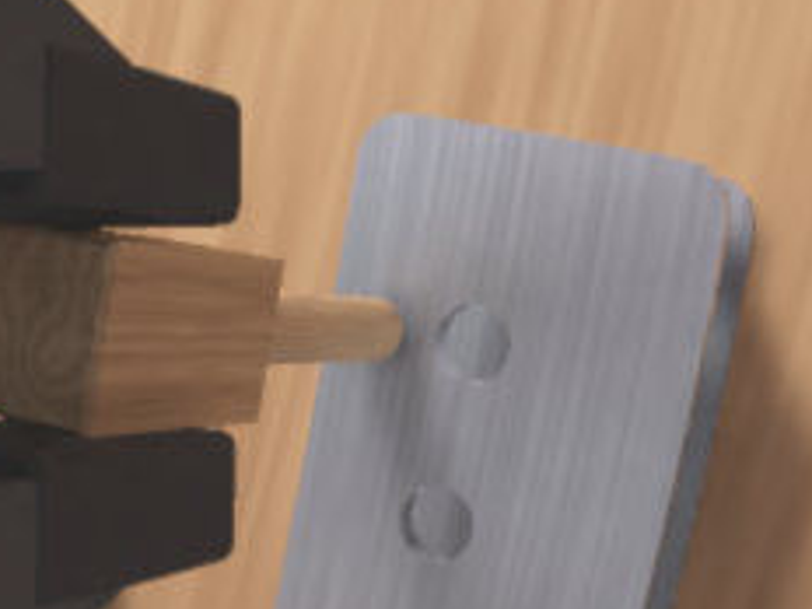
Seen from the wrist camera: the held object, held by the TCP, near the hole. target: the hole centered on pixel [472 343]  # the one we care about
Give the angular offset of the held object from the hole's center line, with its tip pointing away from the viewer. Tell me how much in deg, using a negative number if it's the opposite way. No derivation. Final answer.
-1

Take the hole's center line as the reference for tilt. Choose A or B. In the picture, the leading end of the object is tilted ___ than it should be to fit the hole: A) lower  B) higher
A

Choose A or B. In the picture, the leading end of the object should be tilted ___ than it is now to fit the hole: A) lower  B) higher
B

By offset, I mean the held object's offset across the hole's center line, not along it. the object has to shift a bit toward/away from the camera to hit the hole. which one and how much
toward, 9.6 mm

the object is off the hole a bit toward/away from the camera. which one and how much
away, 9.6 mm
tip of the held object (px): [373, 329]
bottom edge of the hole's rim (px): [478, 382]
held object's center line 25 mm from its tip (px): [268, 327]
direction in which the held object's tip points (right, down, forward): [0.57, 0.03, 0.82]
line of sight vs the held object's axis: 22°
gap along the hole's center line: 3.0 mm
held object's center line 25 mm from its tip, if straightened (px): [275, 341]
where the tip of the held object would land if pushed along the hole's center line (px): [383, 327]
